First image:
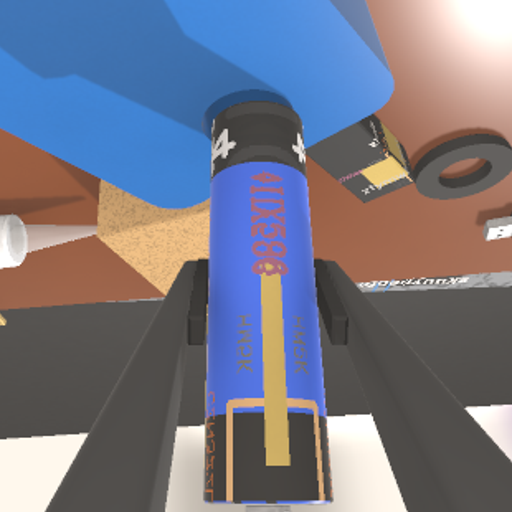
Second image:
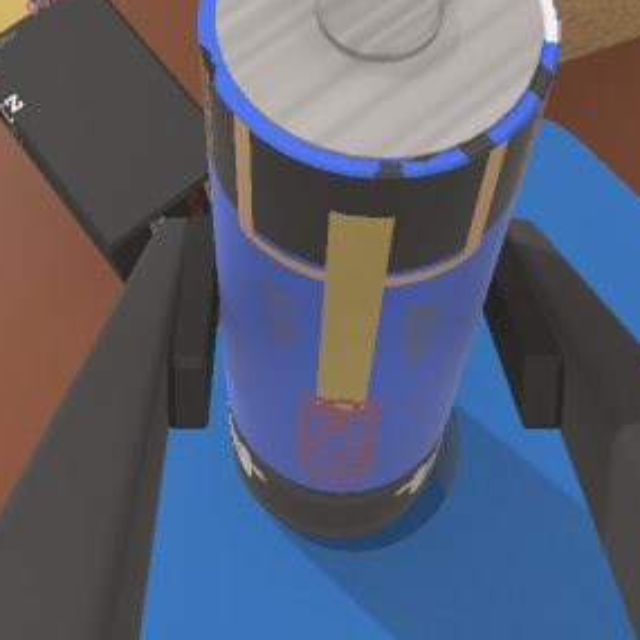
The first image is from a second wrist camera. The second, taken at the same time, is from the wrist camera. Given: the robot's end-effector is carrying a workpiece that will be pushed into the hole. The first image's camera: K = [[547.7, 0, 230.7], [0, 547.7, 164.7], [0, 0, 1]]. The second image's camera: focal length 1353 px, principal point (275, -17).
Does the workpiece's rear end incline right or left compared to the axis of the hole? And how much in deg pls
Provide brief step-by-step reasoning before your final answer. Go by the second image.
Tip at (333, 431)
50 mm back along its center line: (363, 158)
If it were straight, that would be at (296, 224)
The difference has a component of 68.3 px right
At about 17.11 px/mm, that's 68.3 / 17.11 = 4.0 mm
Its rear end leans asin(4.0 / 50) = 5° that way, so its tip points left
Final answer: 5° right
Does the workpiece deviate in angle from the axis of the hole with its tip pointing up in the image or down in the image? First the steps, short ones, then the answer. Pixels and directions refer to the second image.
Tip at (333, 431)
50 mm back along its center line: (363, 158)
If it were straight, that would be at (296, 224)
The difference has a component of 65.8 px up in the image
At about 15.97 px/mm, that's 65.8 / 15.97 = 4.1 mm
Its rear end leans asin(4.1 / 50) = 5° that way, so its tip points down in the image
Final answer: down
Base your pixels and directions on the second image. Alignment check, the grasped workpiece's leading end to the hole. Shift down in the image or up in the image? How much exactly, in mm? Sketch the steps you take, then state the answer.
Tip at (333, 431), hole at (352, 438)
Gap along the axis ≈ 1.1 mm
Pushed straight in, it lands at (334, 434)
Its miss has a component of 3.9 px up in the image
Scale that way ≈ 11.47 px/mm
Offset = 3.9 / 11.47 = 0.3 mm
Final answer: 0.3 mm down
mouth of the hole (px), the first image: (248, 122)
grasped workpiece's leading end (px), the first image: (256, 126)
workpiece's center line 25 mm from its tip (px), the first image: (260, 241)
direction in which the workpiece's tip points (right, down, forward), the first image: [0.00, -0.86, 0.52]
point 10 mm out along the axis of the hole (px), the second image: (348, 409)
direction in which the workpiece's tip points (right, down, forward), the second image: [0.00, 0.59, 0.81]
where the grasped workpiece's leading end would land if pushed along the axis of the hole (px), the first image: (256, 122)
